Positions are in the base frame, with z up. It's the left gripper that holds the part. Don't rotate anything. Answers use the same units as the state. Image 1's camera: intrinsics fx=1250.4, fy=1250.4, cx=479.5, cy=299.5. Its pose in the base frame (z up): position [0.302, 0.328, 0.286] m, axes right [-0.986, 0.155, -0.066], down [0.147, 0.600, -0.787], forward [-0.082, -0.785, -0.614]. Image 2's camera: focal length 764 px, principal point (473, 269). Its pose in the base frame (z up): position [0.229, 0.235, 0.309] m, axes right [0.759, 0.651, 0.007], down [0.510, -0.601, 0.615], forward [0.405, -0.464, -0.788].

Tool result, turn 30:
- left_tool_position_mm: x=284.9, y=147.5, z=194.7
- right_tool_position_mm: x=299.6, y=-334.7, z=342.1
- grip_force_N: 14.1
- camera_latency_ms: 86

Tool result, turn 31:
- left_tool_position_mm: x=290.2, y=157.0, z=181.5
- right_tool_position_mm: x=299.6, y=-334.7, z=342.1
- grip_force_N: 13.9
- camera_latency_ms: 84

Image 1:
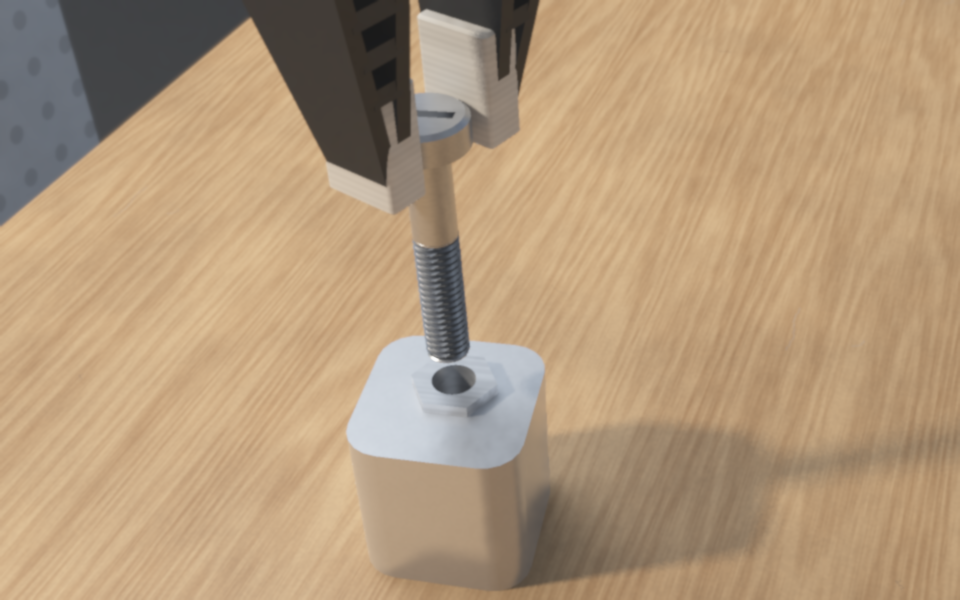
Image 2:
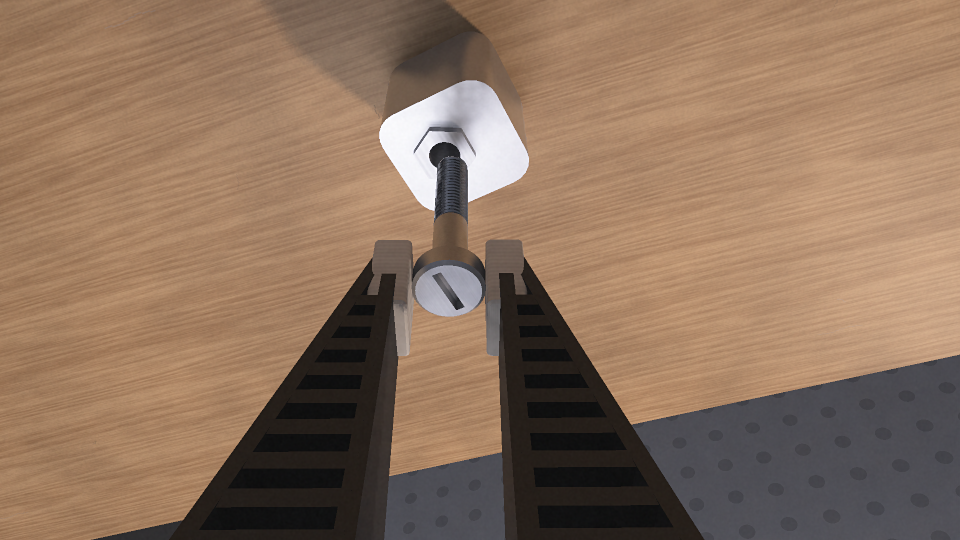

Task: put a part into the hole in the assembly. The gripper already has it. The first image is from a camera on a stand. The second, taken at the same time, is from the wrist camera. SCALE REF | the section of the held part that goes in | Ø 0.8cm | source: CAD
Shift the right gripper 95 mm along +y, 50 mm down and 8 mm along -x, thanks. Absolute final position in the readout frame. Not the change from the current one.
x=291.6, y=-239.7, z=292.1
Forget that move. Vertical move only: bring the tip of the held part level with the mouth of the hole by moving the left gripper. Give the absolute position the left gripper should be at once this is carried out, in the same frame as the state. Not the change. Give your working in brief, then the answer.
Now at x=290.2, y=157.0, z=181.5
Move by x=0.0, y=0.0, z=-9.5
x: 290.2 + 0.0 = 290.2
y: 157.0 + 0.0 = 157.0
z: 181.5 - 9.5 = 172.0
=> x=290.2, y=157.0, z=172.0
